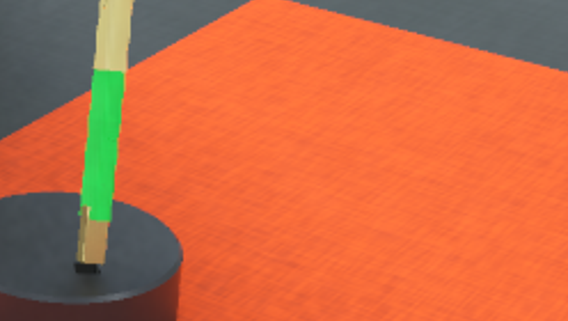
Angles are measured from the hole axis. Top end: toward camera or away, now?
away
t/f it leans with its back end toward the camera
false
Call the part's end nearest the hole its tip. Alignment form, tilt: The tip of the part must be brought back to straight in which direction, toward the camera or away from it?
The tip must be brought back 21.9° away from the camera.
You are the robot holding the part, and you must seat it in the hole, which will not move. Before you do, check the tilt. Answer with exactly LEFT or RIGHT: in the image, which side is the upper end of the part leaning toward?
RIGHT
